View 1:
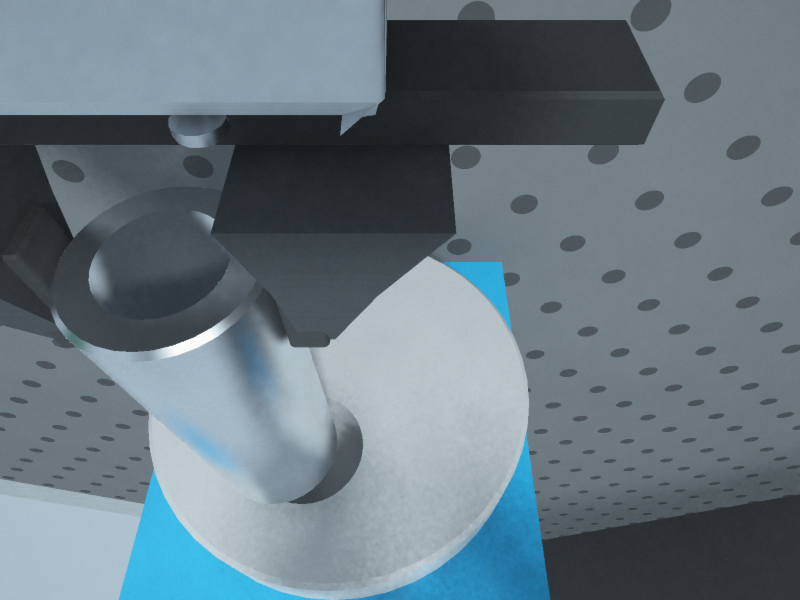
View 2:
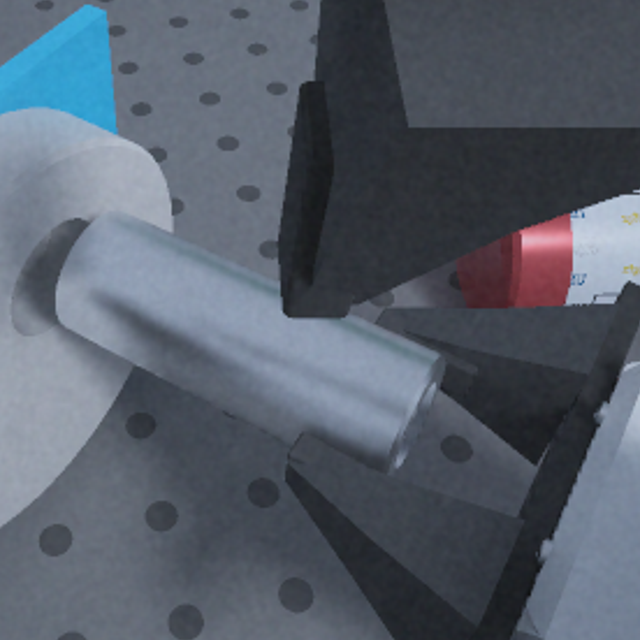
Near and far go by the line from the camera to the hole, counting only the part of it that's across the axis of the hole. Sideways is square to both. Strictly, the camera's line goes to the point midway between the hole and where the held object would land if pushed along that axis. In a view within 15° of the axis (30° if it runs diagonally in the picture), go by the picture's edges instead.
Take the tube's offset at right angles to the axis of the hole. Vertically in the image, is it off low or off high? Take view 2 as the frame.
High
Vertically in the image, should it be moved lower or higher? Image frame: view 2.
Lower
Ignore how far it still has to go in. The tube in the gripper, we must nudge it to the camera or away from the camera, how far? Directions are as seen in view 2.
To the camera, 1.5 mm.
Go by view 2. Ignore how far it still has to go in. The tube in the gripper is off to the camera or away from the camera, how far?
Away from the camera, 1.5 mm.
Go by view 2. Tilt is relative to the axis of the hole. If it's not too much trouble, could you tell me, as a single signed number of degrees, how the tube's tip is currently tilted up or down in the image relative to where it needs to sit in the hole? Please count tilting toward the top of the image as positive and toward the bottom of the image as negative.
-2°
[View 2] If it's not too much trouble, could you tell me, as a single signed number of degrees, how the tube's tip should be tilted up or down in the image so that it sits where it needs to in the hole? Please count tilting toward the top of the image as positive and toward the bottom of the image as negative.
+2°
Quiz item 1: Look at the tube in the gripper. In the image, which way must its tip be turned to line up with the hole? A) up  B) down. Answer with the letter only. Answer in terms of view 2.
A
